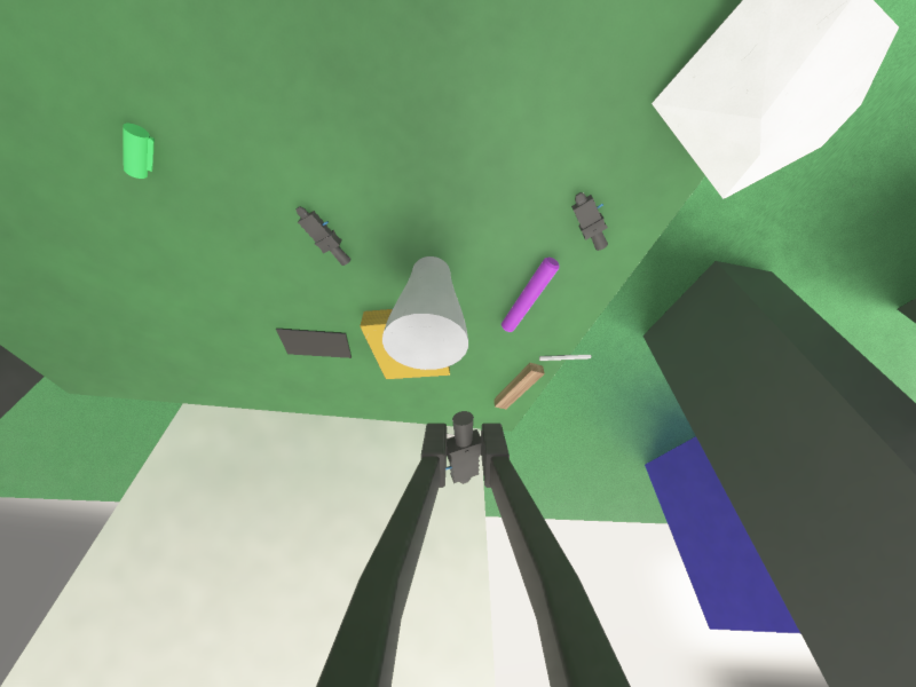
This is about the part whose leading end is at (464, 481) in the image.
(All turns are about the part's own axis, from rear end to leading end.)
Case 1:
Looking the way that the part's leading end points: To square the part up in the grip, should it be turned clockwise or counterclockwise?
Clockwise
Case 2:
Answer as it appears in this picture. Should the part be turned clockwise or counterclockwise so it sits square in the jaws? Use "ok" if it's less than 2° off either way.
Clockwise
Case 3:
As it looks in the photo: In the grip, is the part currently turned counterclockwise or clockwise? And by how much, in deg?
Counterclockwise, 20°
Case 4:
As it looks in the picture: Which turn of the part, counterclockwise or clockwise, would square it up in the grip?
Clockwise
